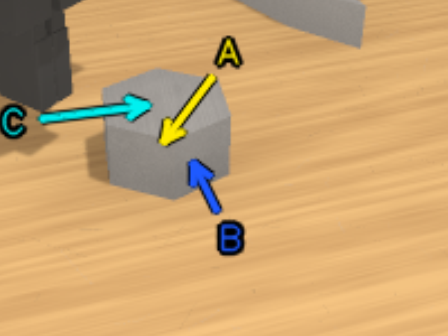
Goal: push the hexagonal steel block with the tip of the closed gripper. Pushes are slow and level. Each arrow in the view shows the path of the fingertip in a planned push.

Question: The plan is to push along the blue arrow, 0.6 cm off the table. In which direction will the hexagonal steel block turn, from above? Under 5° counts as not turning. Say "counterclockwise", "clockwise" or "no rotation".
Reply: counterclockwise
